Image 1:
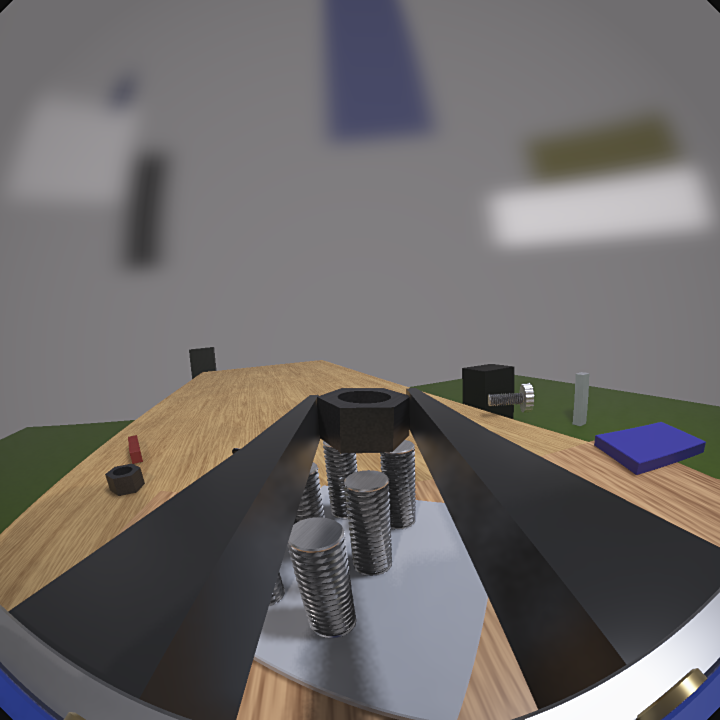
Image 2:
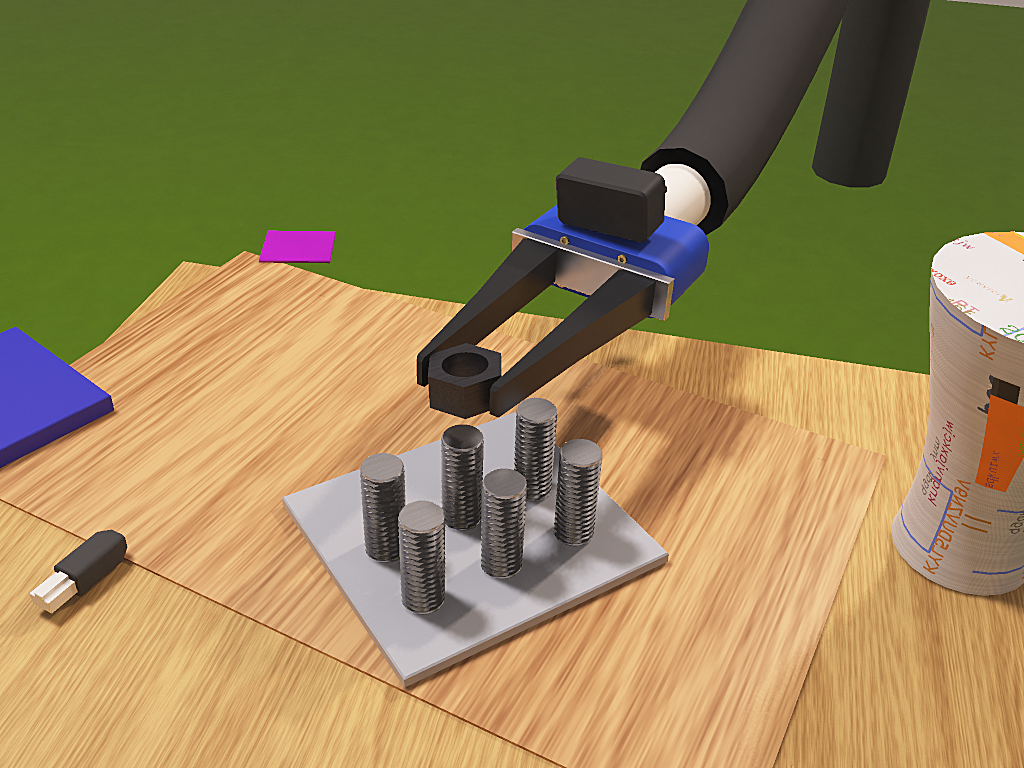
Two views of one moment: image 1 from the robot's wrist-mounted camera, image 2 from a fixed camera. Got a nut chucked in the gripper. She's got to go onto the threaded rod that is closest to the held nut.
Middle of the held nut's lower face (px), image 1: (364, 437)
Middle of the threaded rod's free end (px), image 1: (366, 479)
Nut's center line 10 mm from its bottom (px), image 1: (364, 413)
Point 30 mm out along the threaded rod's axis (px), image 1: (361, 413)
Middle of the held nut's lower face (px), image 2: (466, 396)
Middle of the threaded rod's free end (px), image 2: (462, 436)
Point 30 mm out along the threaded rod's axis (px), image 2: (463, 384)
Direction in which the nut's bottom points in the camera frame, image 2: [0.02, 0.84, 0.54]
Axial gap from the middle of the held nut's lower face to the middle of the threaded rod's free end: 0.0209 m
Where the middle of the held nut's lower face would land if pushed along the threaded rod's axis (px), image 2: (466, 432)
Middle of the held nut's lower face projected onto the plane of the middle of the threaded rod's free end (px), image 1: (367, 482)
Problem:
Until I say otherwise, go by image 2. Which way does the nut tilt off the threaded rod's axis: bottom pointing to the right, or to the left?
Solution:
Right
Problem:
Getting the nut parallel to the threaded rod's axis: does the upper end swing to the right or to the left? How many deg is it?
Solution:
3 degrees right
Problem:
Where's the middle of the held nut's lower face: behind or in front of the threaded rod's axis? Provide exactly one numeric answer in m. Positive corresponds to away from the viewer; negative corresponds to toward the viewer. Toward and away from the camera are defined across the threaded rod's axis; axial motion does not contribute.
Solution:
0.0031
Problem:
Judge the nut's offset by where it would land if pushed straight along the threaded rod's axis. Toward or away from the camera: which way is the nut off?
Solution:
Away from the camera
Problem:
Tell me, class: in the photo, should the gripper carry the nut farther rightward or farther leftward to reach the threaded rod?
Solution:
It should carry it farther leftward.
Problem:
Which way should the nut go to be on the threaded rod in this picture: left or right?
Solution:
left
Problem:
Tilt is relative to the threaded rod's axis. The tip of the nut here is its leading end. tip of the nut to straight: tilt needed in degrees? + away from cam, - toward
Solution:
+3°
